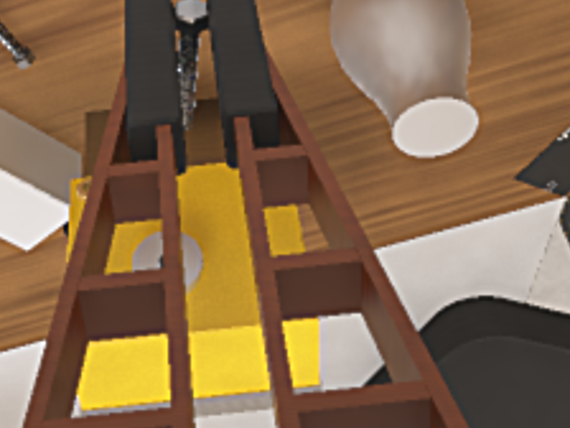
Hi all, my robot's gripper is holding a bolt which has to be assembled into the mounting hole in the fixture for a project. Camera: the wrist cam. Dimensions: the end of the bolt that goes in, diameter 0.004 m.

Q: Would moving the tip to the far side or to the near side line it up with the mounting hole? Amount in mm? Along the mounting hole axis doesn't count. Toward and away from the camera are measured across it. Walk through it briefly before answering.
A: Tip at [182, 123], mounting hole at [167, 260]
Gap along the axis ≈ 70.0 mm
Pushed straight in, it lands at [207, 319]
Its miss has a component of 64.2 px to the near side
Scale that way ≈ 3.62 px/mm
Offset = 64.2 / 3.62 = 17.7 mm
=> far side, 17.7 mm
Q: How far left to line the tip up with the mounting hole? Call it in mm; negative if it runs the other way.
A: 7.9
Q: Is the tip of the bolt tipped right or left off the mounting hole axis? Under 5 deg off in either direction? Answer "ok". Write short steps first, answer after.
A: Tip at [182, 123]
30 mm back along its center line: [191, 10]
If it were straight, that would be at [168, 12]
The difference has a component of 22.6 px right
At about 5.44 px/mm, that's 22.6 / 5.44 = 4.2 mm
Its back end leans asin(4.2 / 30) = 8° that way, so its tip points left
=> left
